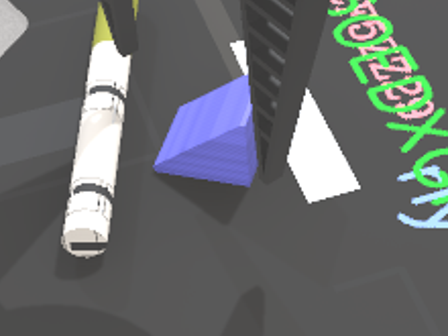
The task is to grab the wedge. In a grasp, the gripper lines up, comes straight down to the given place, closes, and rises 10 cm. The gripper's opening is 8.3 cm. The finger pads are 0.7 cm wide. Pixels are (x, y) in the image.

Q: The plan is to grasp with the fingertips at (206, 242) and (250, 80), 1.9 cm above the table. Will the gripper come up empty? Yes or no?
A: No
